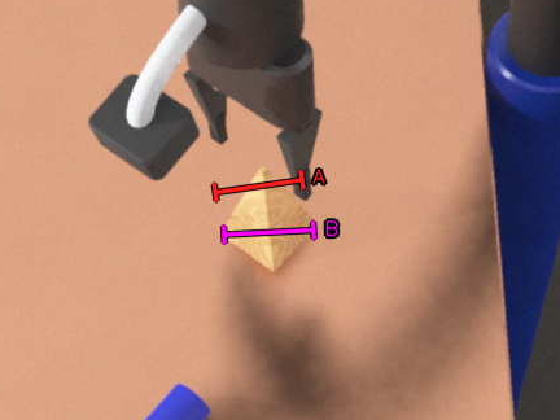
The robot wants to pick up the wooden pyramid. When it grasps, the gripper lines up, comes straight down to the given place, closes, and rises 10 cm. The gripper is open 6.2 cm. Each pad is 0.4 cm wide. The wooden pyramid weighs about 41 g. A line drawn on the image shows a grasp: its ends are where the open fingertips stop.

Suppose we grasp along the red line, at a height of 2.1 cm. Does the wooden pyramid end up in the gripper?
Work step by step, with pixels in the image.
Open fingertips: (215, 192) and (302, 179)
Way in: clear.
The fingers overlap it by 1.0 cm from their tips.
They meet a corner or a slope.
That's too steep for friction to hold.
Answer: No
